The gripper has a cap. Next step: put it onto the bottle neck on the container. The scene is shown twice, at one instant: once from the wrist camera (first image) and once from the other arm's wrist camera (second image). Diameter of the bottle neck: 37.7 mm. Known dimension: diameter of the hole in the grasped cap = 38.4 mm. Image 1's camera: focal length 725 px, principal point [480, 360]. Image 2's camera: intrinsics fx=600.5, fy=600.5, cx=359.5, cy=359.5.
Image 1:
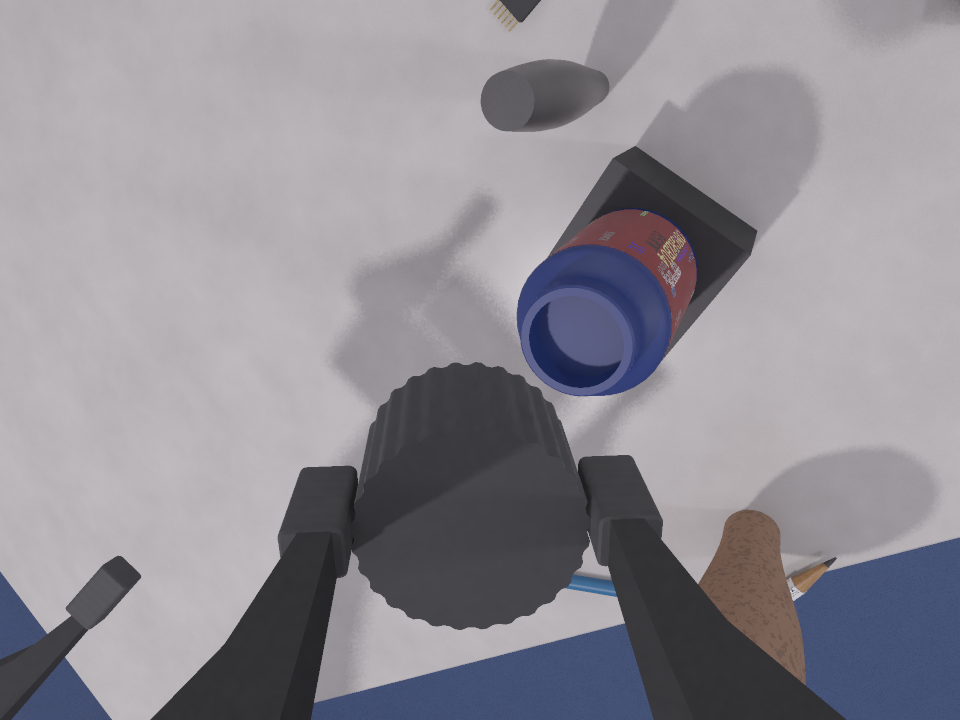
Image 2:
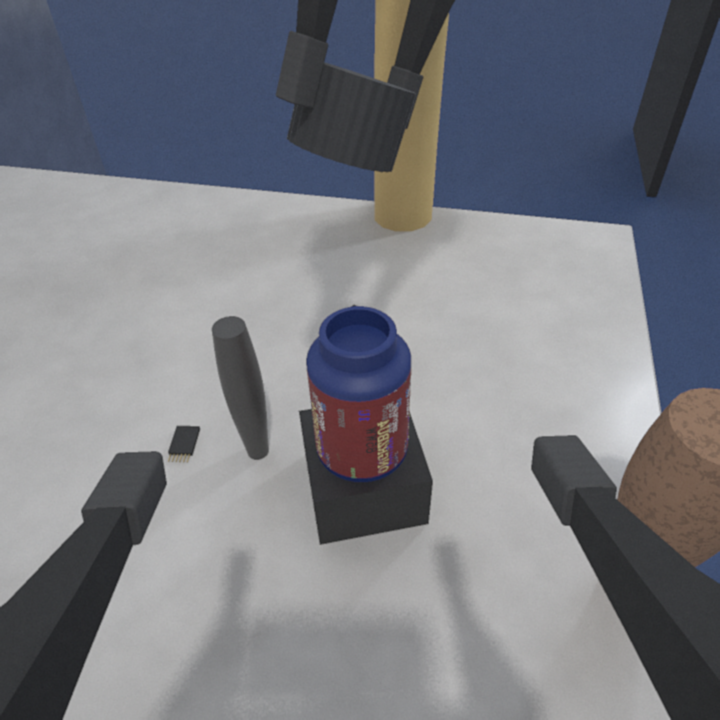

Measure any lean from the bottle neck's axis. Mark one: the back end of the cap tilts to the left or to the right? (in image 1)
right

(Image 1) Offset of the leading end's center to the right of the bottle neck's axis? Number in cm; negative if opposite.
0.00

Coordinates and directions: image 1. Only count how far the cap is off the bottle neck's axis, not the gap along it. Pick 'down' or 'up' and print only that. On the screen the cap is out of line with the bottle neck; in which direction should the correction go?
down

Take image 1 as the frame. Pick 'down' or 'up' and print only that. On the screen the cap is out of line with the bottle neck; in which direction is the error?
up
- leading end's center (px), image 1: [466, 454]
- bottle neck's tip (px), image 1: [575, 342]
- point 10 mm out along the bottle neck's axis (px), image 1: [566, 354]
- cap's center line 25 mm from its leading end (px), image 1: [470, 523]
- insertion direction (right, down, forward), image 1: [0.38, -0.36, 0.85]
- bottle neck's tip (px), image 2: [357, 329]
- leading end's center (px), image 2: [340, 153]
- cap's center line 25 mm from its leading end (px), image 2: [358, 85]
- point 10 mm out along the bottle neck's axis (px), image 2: [357, 313]
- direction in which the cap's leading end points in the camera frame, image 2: [-0.29, 0.86, 0.43]
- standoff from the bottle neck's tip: 8.63 cm
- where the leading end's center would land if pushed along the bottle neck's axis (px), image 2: [349, 323]
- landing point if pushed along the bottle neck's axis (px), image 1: [576, 324]
